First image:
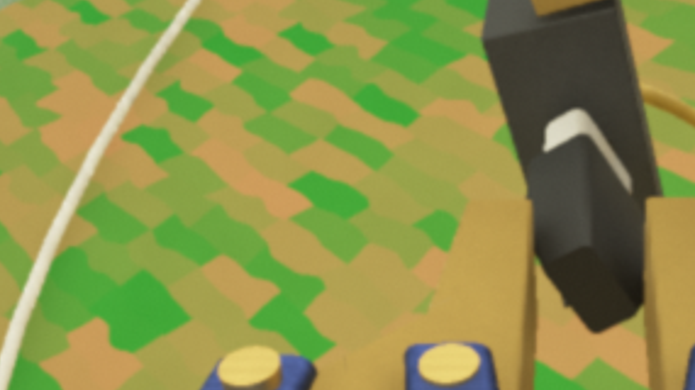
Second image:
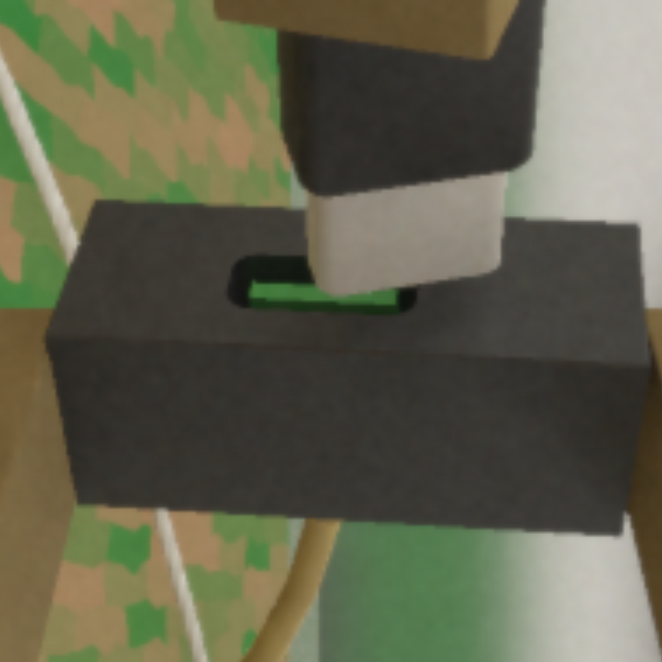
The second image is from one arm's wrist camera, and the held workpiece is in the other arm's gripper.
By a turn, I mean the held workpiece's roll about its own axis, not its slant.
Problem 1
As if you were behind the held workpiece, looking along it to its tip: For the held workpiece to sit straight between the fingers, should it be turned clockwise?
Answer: yes

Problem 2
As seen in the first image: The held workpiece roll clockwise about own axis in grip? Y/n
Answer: no

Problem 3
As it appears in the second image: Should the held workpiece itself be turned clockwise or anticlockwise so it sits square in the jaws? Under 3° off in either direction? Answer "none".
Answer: clockwise
